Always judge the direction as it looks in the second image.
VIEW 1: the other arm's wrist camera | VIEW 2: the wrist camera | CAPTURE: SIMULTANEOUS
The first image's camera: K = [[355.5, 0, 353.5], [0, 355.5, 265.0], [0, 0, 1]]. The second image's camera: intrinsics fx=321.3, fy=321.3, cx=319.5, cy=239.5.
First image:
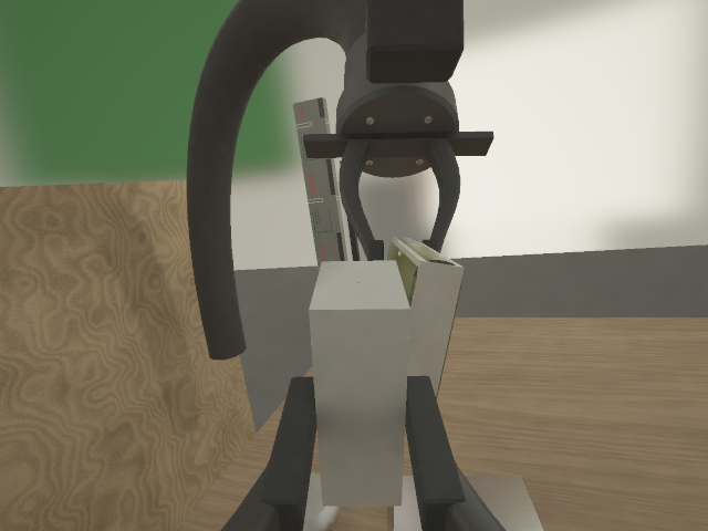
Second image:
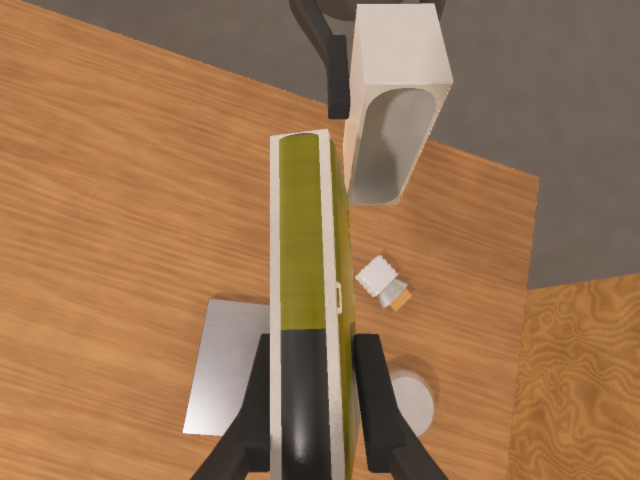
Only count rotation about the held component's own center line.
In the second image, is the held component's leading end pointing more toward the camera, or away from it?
Away
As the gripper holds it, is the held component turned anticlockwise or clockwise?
Anticlockwise
